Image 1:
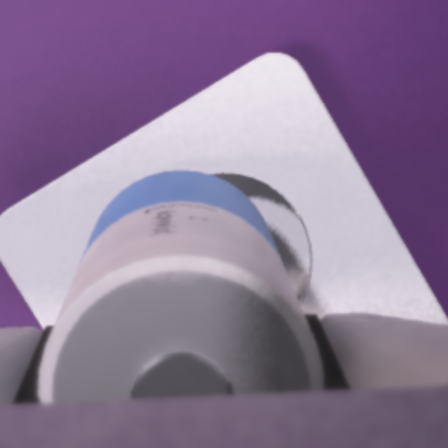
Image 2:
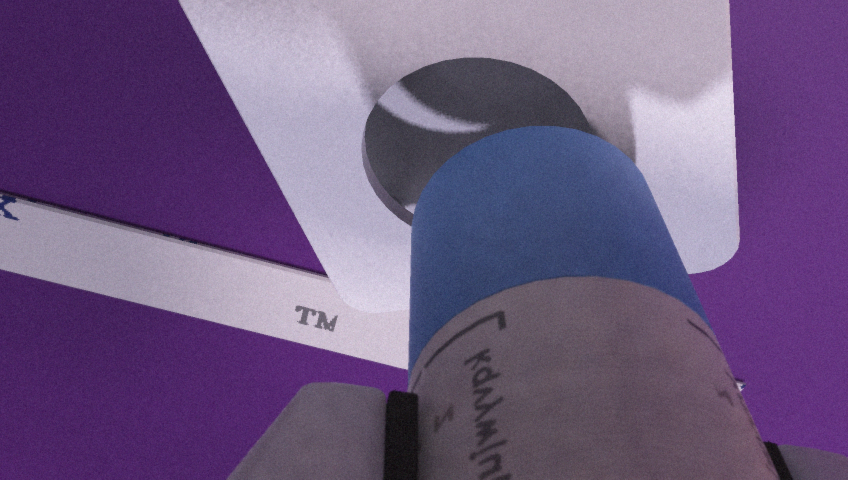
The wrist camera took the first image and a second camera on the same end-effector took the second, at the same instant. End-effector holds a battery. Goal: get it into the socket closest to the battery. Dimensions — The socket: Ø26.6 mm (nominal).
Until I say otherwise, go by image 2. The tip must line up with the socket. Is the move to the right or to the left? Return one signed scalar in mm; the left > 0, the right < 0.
6.5

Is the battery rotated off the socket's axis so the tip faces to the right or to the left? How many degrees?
left, 6 deg

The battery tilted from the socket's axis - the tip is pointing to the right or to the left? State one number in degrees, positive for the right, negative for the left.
-6

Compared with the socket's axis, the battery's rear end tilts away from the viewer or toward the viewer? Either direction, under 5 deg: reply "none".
toward

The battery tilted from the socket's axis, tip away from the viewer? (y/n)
yes

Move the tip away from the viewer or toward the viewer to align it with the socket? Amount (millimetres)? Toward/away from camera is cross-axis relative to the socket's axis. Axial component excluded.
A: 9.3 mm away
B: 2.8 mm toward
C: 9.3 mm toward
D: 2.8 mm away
B

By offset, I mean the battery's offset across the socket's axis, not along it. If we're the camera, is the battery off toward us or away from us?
away from us
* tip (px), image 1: (181, 262)
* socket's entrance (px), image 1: (224, 262)
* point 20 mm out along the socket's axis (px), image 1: (242, 278)
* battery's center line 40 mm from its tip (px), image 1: (181, 359)
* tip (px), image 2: (531, 231)
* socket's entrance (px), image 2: (476, 161)
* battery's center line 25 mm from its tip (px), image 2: (566, 410)
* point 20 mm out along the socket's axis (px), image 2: (463, 288)
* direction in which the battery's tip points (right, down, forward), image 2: [0.00, -0.59, 0.81]
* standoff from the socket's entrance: 8.3 mm
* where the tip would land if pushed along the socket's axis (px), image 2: (532, 183)
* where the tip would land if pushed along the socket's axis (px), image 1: (176, 256)

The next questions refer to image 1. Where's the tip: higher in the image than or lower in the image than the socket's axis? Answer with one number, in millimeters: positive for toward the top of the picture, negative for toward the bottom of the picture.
1.0

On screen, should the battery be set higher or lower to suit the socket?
lower
